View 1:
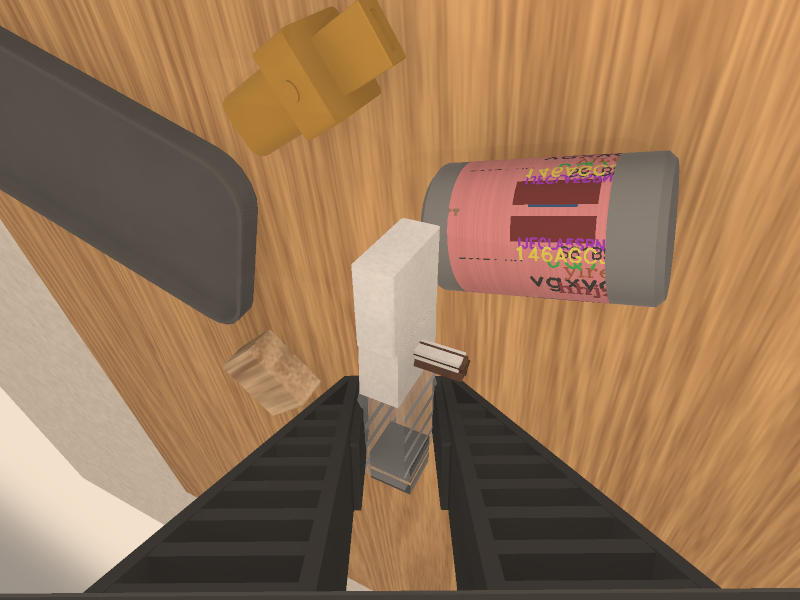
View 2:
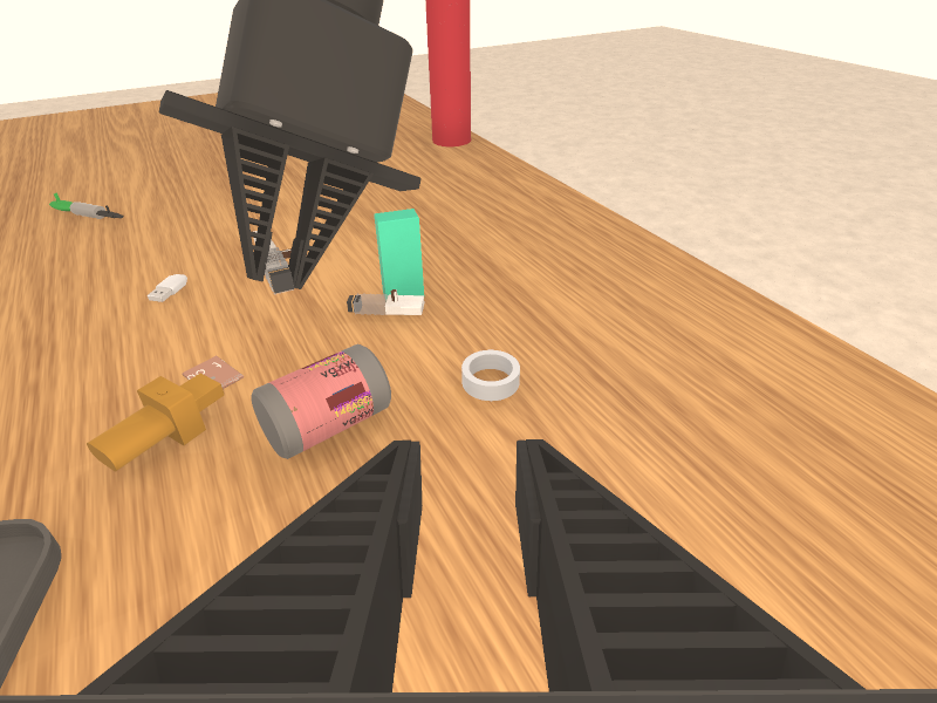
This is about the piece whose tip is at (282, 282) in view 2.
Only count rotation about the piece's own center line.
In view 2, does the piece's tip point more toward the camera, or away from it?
toward

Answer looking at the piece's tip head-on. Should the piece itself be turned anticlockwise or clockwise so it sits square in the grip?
clockwise

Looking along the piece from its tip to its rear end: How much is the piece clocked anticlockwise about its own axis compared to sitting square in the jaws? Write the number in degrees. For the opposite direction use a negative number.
27.0
